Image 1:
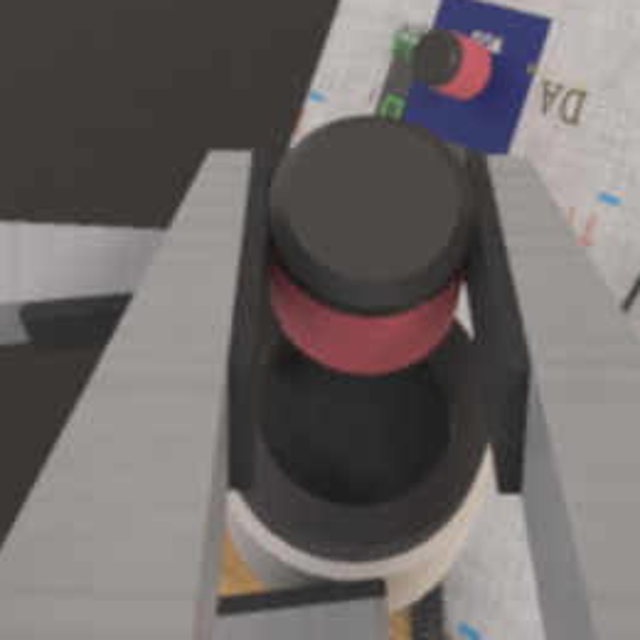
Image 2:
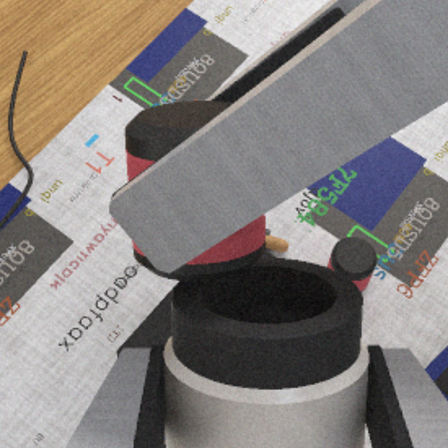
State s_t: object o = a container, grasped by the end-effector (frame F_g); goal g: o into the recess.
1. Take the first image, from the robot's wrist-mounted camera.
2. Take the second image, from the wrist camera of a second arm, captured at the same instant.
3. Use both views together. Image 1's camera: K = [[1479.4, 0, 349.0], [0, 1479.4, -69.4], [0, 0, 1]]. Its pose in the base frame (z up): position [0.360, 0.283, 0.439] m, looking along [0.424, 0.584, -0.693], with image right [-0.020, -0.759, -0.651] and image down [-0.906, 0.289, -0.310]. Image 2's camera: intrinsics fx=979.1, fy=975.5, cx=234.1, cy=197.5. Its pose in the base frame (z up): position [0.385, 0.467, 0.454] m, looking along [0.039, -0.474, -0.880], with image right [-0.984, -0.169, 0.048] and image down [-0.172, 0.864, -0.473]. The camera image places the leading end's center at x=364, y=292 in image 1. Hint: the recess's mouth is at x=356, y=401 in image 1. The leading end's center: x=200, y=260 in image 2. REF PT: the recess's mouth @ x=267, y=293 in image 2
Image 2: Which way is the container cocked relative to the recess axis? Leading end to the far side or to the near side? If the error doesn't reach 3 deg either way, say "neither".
neither

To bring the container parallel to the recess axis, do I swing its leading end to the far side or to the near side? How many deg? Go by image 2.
Far side, 1 deg

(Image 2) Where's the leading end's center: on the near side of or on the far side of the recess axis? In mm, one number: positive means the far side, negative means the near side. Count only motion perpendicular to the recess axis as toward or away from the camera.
+2.2

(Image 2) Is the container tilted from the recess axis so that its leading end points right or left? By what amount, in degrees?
Right, 2 deg

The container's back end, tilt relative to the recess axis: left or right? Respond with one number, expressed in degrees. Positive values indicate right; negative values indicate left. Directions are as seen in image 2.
-2
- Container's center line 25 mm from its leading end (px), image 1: x=372, y=201
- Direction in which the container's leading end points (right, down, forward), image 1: [-0.03, 0.58, 0.81]
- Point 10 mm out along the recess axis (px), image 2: x=267, y=238
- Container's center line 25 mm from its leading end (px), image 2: x=193, y=117
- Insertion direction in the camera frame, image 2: [0.00, 0.95, 0.32]
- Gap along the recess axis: 5.1 mm
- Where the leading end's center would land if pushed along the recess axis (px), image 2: x=200, y=287
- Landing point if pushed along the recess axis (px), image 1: x=362, y=306
